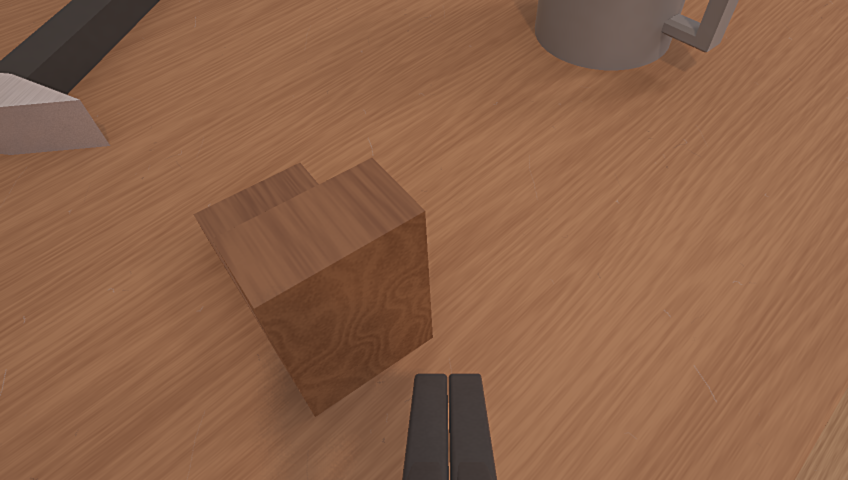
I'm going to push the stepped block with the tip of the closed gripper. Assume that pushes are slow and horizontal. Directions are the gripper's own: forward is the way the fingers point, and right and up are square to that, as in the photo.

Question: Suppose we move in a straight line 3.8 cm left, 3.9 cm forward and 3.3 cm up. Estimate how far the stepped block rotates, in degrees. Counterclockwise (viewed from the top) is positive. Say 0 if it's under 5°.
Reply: 0

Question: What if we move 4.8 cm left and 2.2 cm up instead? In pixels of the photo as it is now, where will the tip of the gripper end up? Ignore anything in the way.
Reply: (233, 302)

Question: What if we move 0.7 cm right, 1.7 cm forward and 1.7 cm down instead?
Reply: (476, 418)

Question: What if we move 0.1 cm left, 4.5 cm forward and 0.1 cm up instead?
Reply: (444, 320)

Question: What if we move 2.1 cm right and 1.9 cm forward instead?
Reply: (528, 357)
